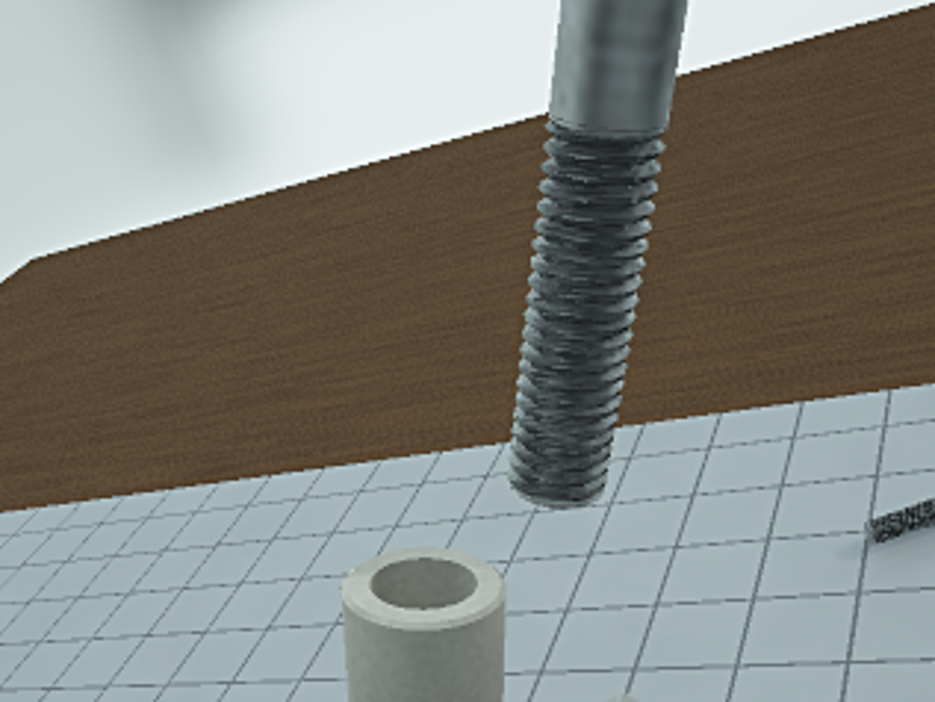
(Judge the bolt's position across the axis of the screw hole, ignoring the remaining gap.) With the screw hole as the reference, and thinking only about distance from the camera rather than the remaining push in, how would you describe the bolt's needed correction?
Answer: Closer to the camera
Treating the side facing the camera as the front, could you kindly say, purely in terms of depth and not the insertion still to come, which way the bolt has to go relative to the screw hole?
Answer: Toward the front
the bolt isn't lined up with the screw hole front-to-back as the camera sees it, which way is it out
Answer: back, away from the camera
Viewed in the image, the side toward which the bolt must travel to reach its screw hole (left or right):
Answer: Left
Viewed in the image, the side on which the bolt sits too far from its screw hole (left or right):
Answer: Right
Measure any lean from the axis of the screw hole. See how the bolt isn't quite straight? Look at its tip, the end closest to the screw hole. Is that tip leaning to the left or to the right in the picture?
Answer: Left
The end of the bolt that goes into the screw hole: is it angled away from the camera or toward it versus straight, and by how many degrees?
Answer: Away from the camera, 4.8°
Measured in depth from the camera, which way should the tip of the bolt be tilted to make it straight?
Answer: Toward the camera
